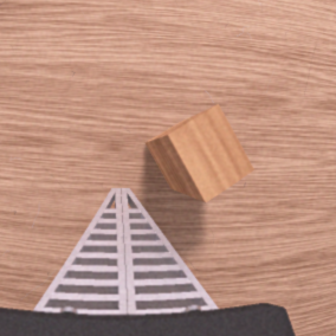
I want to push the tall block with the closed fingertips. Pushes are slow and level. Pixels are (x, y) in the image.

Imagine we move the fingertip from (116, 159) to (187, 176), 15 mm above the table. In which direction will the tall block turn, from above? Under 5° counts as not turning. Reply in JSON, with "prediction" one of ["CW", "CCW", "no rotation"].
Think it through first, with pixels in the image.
In the image, it goes mostly right.
The center of mass is at (190, 154). Projected to the push's height, it's at (182, 154).
The push's line passes below the center of mass.
Pushing right, below the center of mass, turns it counterclockwise.
Answer: {"prediction": "CCW"}
